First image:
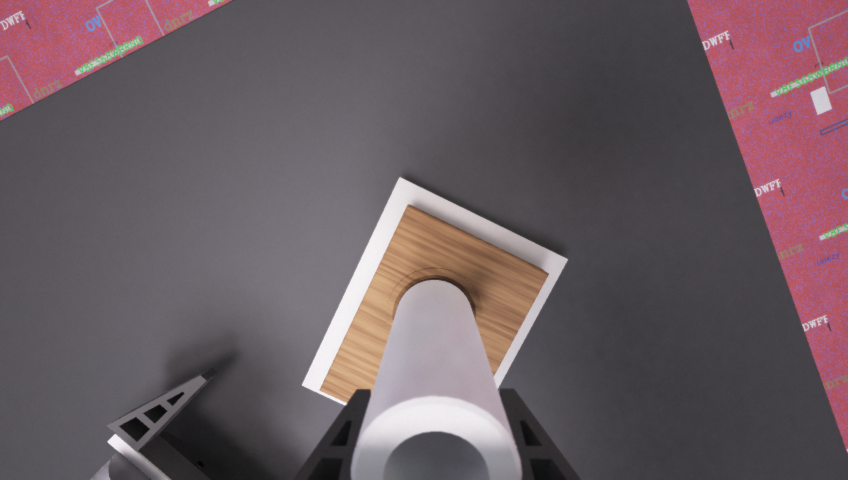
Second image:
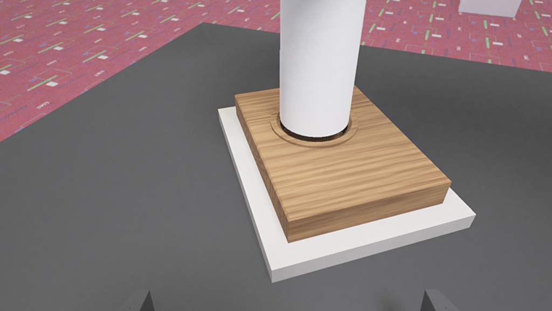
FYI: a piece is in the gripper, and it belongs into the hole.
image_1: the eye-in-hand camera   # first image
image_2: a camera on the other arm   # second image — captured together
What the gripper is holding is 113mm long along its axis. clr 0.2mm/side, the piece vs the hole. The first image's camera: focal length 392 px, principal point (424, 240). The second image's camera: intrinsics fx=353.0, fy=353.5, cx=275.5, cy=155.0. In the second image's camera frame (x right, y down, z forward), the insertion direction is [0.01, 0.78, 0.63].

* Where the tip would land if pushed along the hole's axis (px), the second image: (313, 119)
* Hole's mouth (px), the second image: (313, 119)
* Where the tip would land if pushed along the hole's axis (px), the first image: (434, 315)
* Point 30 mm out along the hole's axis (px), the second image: (317, 71)
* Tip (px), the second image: (314, 116)
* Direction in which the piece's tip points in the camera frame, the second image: [0.01, 0.78, 0.63]
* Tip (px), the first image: (434, 317)
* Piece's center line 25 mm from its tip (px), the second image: (317, 76)
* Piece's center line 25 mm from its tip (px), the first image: (434, 335)
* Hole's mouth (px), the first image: (434, 316)
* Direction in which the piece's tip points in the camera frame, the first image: [0.02, -0.13, 0.99]
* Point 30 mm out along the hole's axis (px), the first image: (434, 337)
